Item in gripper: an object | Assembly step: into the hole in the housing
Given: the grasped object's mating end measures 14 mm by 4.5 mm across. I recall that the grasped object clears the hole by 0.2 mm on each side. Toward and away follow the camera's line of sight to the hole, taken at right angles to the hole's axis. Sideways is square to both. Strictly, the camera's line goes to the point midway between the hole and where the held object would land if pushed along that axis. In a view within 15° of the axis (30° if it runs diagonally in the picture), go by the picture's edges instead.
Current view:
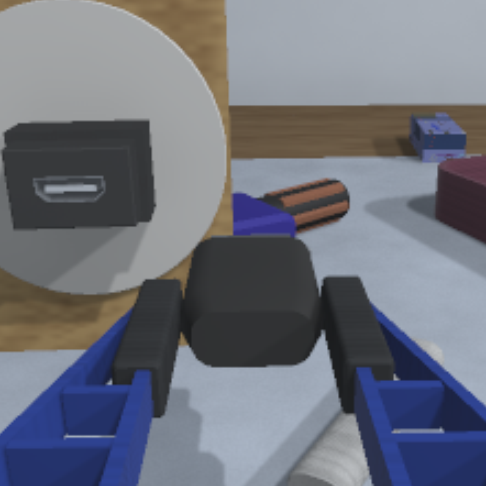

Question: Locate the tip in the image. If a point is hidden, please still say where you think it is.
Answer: (251, 246)
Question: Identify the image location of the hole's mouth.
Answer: (70, 189)
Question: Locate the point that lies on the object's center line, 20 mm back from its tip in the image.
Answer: (251, 288)
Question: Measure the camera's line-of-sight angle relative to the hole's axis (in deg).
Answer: 19.3
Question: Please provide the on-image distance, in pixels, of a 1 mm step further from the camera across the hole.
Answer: 4.3
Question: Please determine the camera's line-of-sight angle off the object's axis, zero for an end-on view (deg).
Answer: 18.8
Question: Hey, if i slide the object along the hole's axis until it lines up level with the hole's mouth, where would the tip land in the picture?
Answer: (246, 197)
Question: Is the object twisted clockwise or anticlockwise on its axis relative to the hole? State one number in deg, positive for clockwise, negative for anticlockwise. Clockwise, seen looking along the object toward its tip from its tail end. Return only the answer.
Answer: 0.5
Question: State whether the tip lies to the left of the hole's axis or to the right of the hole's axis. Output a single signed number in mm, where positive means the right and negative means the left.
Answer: 36.9
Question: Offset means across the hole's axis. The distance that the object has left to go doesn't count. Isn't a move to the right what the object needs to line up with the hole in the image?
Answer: No
